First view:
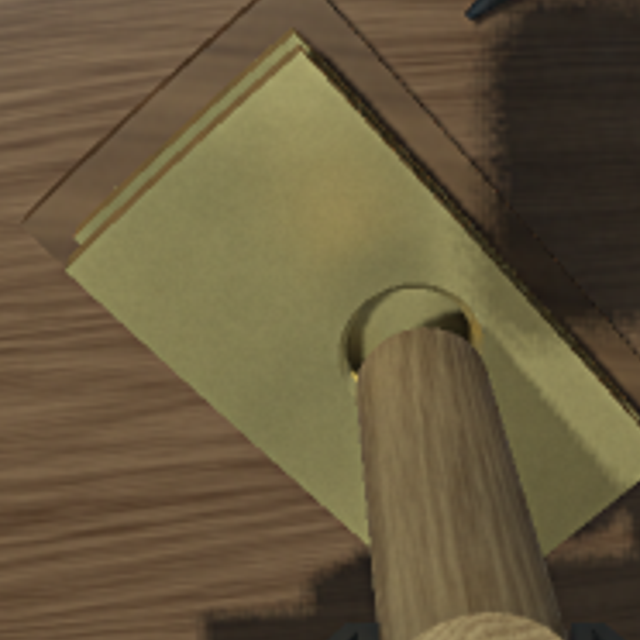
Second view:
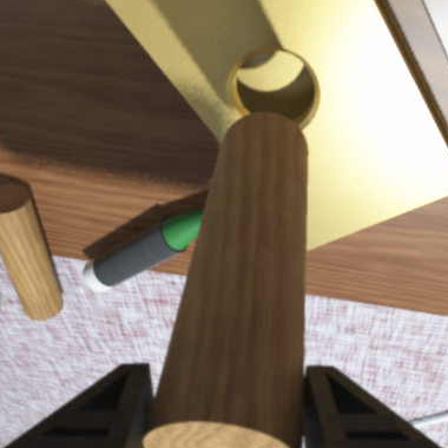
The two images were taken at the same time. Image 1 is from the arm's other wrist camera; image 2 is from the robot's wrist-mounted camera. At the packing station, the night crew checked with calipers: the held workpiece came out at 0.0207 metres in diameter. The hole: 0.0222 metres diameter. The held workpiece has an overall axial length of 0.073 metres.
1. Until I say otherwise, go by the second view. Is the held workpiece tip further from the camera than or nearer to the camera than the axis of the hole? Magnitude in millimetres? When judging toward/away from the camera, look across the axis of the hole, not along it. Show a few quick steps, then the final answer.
The second view: leading end at (264,153), hole at (272,96)
The first view: leading end at (422,389), hole at (411,352)
Let g be the gap along the axis, d the offset away from the second view's camera, and s the offset to the right in the second view
s ≈ 2.1 mm
In the second view it looks 12.4 mm out along the axis: 0.44 g + 0.9 d - 0.02 s = 12.4
In the first view it looks 5.9 mm out along the axis: 0.44 g - 0.79 d - 0.43 s = 5.9
Solving: g = 21.5 mm, d = 3.3 mm
So: 3.3 mm further

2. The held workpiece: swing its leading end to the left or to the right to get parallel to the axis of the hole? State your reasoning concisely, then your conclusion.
Leading end at (264,153)
50 mm back along its center line: (241,319)
If it were straight, that would be at (218,315)
The difference has a component of 22.7 px to the right
At about 6.12 px/mm, that's 22.7 / 6.12 = 3.7 mm
Its back end leans asin(3.7 / 50) = 4° that way, so its leading end points to the left
So: Right
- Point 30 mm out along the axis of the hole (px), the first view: (441,434)
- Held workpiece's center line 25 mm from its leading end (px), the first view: (438,469)
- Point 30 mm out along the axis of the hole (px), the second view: (253,158)
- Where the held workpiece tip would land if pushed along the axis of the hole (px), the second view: (276,110)
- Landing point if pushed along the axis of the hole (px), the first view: (402,333)
